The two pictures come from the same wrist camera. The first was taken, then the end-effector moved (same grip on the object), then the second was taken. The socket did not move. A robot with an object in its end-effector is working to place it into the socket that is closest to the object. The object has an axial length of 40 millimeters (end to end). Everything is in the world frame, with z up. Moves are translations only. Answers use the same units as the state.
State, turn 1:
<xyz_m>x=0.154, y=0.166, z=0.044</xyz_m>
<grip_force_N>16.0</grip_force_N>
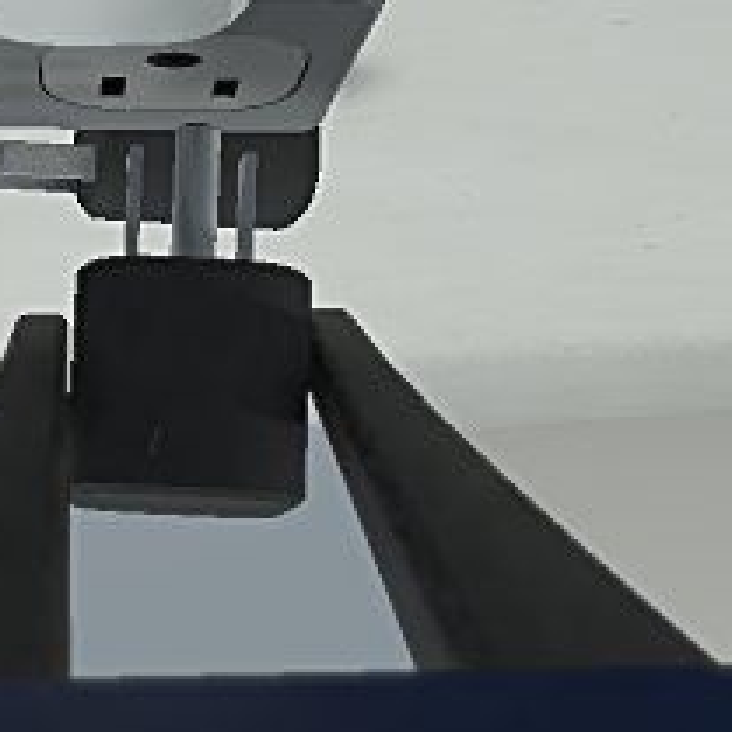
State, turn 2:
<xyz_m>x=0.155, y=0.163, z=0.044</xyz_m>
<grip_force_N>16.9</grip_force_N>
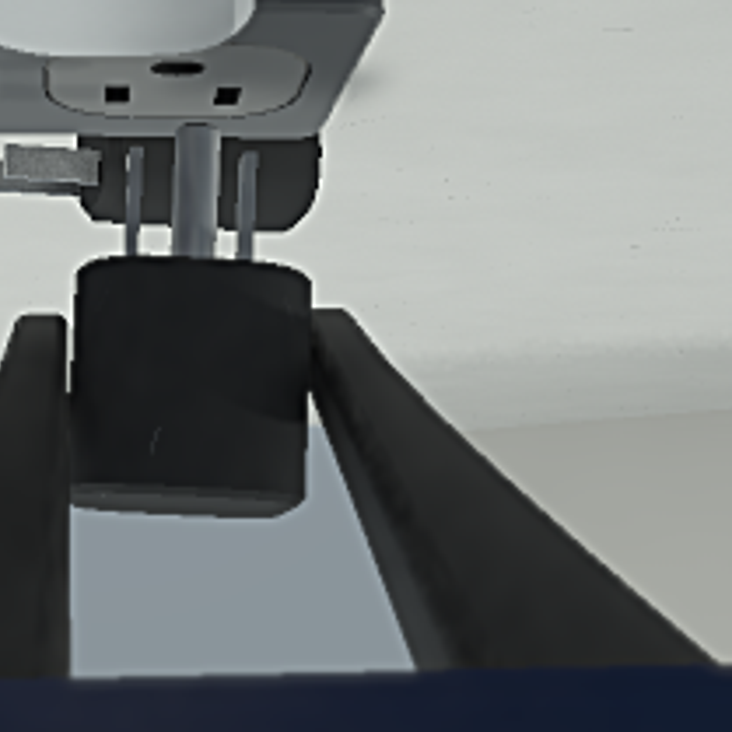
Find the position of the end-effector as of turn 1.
x=0.154, y=0.166, z=0.044
